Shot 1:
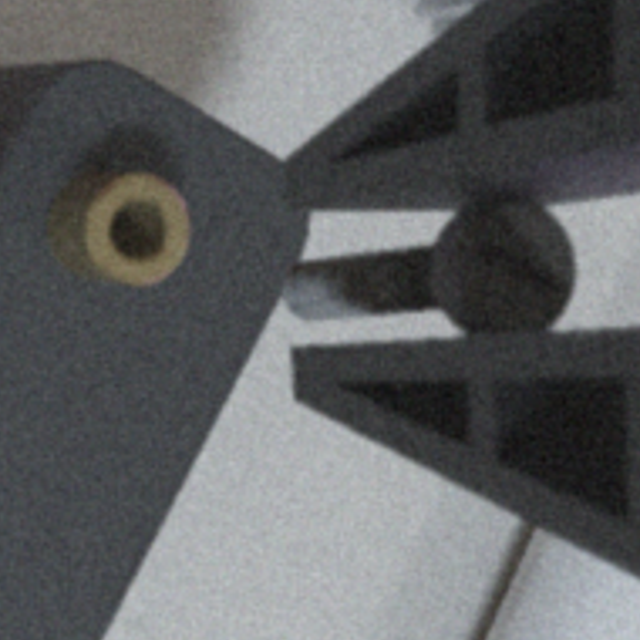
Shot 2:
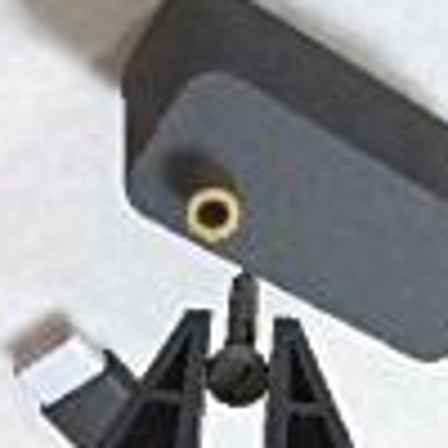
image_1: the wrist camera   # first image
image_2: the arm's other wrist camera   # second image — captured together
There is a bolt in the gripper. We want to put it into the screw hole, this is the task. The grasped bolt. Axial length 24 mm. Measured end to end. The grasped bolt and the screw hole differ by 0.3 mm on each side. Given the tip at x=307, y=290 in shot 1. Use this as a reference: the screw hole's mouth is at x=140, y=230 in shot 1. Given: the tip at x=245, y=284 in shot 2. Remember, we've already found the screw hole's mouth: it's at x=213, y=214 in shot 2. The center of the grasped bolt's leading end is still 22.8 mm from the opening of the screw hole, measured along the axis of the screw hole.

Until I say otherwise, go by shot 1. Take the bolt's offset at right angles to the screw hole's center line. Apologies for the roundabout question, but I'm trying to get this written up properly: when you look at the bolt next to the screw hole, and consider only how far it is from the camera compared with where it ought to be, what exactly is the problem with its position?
It's too far from the camera

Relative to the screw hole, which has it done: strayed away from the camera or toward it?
away

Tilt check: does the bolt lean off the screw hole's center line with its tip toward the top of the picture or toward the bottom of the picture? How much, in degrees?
down, 7 degrees

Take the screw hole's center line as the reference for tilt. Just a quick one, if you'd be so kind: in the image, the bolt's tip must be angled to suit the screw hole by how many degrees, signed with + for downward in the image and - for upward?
-7°
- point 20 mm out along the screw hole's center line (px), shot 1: x=263, y=244
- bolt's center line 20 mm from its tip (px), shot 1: x=482, y=272
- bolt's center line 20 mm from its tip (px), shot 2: x=238, y=367
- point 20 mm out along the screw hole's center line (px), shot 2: x=222, y=284
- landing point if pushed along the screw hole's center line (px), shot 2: x=233, y=204
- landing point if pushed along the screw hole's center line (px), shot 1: x=162, y=267

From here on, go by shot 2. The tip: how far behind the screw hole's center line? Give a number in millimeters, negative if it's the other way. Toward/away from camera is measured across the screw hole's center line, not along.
-1

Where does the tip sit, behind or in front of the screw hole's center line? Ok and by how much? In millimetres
in front, 1 mm
